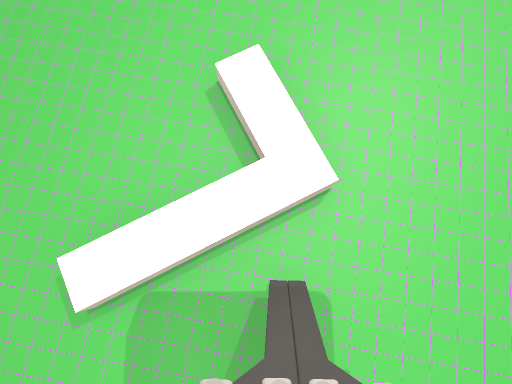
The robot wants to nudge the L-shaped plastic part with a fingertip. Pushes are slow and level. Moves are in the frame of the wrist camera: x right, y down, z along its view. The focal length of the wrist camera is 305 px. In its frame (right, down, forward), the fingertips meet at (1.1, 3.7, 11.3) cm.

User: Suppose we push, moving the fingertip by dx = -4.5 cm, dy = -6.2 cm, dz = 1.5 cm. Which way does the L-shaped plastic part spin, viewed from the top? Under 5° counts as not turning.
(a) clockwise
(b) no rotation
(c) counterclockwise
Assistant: a

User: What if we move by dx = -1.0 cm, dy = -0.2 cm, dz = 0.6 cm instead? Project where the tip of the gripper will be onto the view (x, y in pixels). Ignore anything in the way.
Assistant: (258, 281)

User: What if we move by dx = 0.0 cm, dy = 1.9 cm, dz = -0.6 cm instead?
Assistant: (288, 352)

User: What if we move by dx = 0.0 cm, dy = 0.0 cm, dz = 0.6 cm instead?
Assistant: (285, 287)
